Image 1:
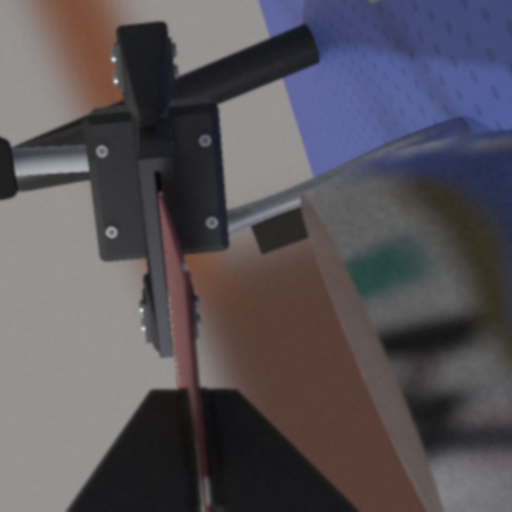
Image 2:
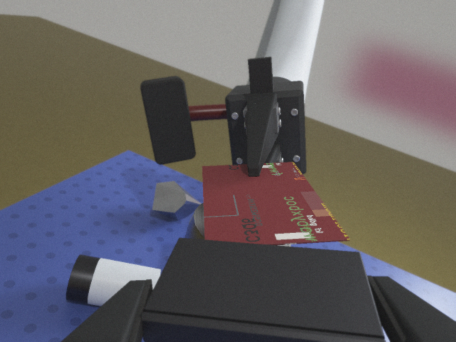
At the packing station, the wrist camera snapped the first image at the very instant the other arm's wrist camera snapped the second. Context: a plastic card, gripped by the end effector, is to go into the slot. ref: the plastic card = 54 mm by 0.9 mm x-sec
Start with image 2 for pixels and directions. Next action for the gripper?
Tilt the plastic card's rear end 13° right and 3° toward the camera, pivoting on its tip. Shift the plastic card 0.42 cm left. Then guide it straight in.

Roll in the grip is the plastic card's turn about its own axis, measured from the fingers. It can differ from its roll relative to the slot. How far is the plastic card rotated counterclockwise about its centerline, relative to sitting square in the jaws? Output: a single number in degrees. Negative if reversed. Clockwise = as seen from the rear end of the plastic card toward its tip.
5
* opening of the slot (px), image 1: [166, 263]
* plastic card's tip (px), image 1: [169, 290]
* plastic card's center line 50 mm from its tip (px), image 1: [183, 362]
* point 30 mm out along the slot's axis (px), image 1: [171, 322]
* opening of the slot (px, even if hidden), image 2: [265, 255]
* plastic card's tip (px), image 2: [278, 244]
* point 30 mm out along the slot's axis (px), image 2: [270, 213]
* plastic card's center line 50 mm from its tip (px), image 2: [257, 189]
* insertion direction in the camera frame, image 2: [-0.16, 0.39, -0.91]
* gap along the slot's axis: 0.73 cm
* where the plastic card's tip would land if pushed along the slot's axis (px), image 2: [277, 256]
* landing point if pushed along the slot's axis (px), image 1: [168, 276]
